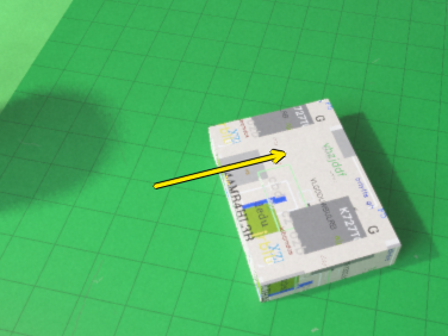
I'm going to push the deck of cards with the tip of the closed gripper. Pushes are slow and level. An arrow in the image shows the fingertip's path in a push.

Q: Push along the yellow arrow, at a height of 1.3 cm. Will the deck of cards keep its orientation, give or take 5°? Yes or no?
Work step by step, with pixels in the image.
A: The push goes from (155, 186) to (283, 154).
In the image, it goes mostly right.
The center of mass is at (297, 192). Projected to the push's height, it's at (297, 187).
The push's line passes above the center of mass.
Pushing right, above the center of mass, turns it clockwise.
Answer: No
